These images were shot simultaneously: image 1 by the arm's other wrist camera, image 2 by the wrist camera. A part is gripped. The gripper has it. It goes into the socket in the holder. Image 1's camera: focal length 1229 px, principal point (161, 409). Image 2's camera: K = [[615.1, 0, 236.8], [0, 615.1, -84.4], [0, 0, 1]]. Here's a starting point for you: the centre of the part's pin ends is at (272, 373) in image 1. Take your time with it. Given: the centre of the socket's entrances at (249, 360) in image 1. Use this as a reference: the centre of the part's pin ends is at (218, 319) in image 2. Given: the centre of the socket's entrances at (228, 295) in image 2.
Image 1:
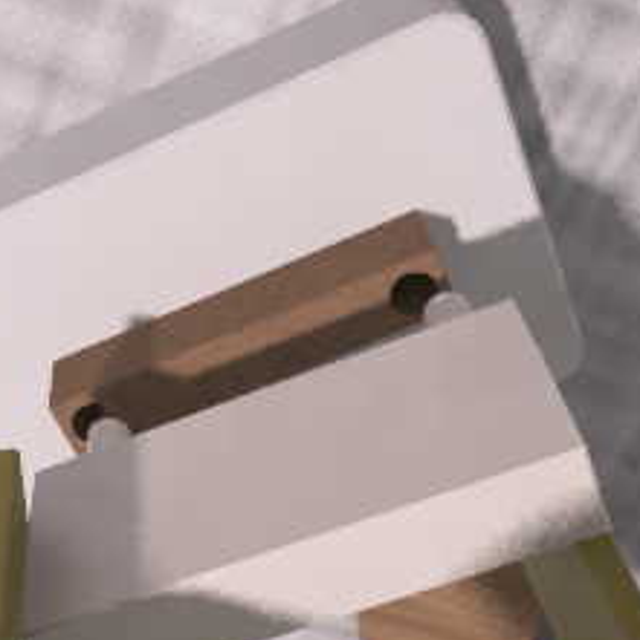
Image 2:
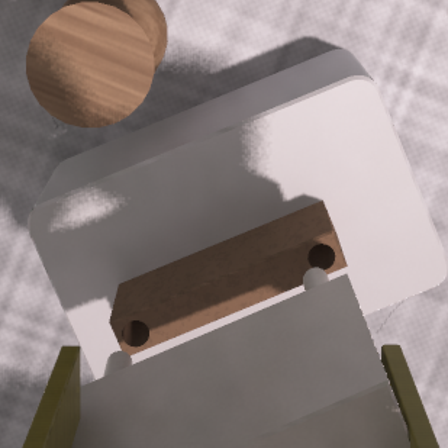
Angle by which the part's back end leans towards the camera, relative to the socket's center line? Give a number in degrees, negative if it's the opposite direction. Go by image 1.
-3

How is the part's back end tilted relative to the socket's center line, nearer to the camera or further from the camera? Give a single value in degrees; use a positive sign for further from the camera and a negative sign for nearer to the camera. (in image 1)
3

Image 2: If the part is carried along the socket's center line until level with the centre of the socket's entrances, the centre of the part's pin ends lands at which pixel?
(218, 301)

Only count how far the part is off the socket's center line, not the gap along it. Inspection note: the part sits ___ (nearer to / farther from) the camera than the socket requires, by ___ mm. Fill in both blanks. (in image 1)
Nearer to, 1 mm

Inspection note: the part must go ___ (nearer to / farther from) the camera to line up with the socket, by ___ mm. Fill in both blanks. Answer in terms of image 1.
Farther from, 1 mm

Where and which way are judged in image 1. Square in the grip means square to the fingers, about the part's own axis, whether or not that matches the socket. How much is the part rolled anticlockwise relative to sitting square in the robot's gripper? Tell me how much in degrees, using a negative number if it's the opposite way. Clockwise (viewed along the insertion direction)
22

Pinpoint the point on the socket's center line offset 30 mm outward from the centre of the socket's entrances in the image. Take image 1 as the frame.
(273, 496)

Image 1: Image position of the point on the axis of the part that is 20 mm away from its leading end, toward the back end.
(286, 471)

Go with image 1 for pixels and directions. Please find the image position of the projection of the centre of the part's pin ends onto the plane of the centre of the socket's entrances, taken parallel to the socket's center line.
(267, 351)

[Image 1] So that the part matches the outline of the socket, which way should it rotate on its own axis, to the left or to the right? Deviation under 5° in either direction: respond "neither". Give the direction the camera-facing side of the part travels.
neither

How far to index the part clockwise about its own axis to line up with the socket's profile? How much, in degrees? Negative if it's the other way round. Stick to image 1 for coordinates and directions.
-1

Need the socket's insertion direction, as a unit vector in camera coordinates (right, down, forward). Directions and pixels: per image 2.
[-0.03, -0.05, 1.00]

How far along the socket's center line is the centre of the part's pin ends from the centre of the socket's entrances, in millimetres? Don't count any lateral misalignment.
6 mm

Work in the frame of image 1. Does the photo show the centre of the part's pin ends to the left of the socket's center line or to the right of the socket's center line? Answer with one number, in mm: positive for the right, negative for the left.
2

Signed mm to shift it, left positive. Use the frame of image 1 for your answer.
2 mm

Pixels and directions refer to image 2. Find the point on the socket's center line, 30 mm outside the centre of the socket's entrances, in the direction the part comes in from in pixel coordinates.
(230, 414)

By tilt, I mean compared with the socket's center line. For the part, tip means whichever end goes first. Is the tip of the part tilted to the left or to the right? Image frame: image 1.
The tip is tilted to the right.

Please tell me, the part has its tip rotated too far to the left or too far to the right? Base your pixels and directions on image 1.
Too far to the right.

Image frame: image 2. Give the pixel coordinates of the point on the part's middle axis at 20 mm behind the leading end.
(219, 394)

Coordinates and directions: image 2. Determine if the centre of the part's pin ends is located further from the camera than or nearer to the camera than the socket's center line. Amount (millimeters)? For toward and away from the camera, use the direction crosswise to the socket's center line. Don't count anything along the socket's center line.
1 mm further

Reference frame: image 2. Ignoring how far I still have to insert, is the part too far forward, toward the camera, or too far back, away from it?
It's too far back.
